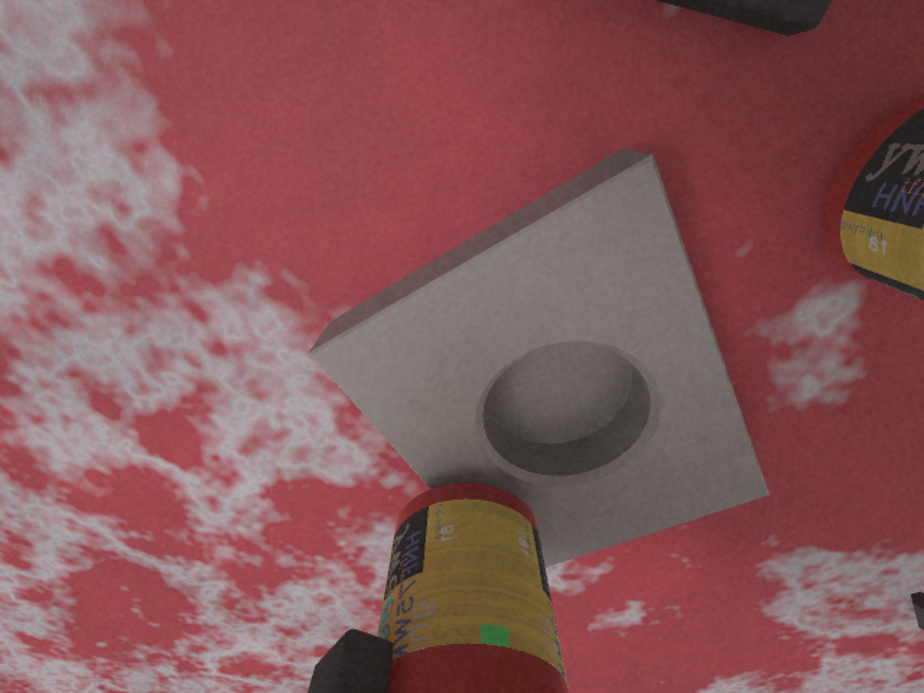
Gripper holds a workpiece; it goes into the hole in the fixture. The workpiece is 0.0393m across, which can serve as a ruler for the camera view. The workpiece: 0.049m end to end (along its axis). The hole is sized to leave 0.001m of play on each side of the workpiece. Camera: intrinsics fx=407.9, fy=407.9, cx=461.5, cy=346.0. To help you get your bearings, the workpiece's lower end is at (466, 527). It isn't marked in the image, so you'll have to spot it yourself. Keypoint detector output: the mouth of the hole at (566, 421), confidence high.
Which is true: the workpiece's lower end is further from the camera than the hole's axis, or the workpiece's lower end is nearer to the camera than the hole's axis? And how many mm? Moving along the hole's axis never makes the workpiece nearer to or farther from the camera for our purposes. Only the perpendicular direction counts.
further, 32 mm
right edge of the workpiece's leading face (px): (528, 521)
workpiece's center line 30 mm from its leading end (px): (467, 646)
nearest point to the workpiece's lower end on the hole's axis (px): (570, 431)
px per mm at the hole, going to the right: 4.1
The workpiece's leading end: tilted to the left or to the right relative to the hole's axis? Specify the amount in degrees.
left, 1°
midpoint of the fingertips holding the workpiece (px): (462, 688)
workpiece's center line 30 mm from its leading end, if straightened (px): (464, 648)
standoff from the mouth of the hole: 4 mm
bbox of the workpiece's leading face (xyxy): [403, 482, 528, 566]
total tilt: 2°
